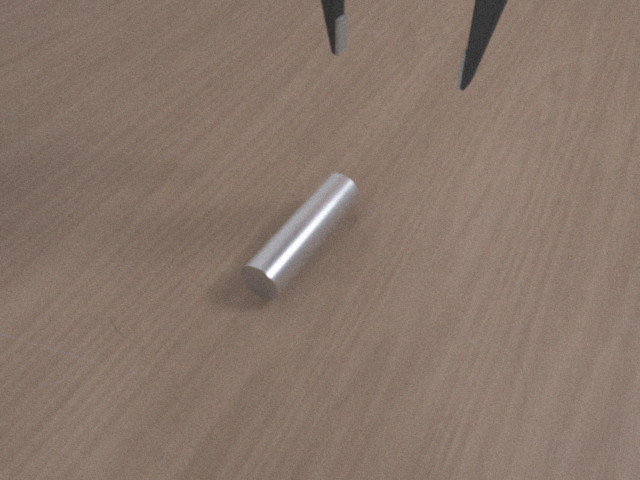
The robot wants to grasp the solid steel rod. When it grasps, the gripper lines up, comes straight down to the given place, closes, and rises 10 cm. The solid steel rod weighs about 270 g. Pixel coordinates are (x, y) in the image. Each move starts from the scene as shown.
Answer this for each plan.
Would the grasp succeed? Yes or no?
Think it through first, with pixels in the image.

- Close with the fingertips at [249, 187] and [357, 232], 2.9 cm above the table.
Way in: clear.
Between the pads: nothing. They close 0.7 cm short of it.
Answer: No

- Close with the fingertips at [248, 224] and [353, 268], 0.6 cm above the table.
Way in: clear.
The fingers overlap it by 1.7 cm from their tips.
Width at the pads: 2.2 cm
Once gripped, the pads press on it head-on.
Weight: about 270 g
Center of mass: [303, 232], 0.5 cm horizontally from the middle of where it's gripped
The pads can hold that.
Answer: Yes

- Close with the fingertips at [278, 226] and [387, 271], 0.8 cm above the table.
Way in: clear.
The fingers overlap it by 1.5 cm from their tips.
Width at the pads: 2.2 cm
Once gripped, the pads press on it head-on.
Weight: about 270 g
Center of mass: [303, 232], 0.0 cm horizontally from the middle of where it's gripped
The pads can hold that.
Answer: Yes
